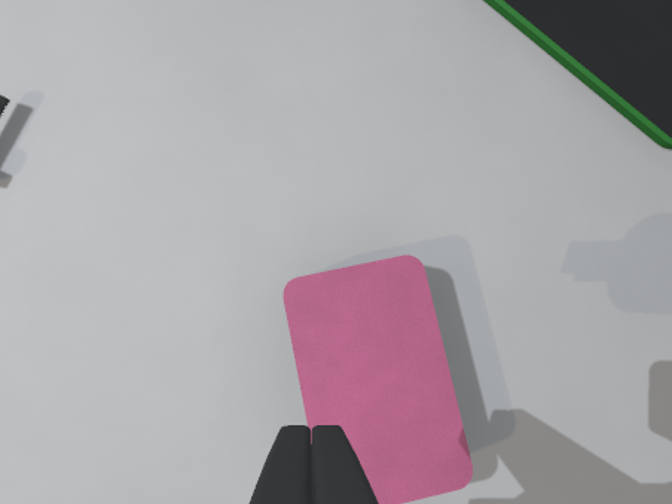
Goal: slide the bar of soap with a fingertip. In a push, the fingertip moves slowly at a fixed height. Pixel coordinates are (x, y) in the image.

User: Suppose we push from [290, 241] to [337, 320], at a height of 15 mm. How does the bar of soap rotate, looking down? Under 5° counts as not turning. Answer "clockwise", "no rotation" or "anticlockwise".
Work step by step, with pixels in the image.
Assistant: In the image, it goes mostly down.
The center of mass is at [370, 374].
The push's line passes through the center of mass.
Pushing down, through the center of mass, slides it with almost no turn.
Answer: no rotation
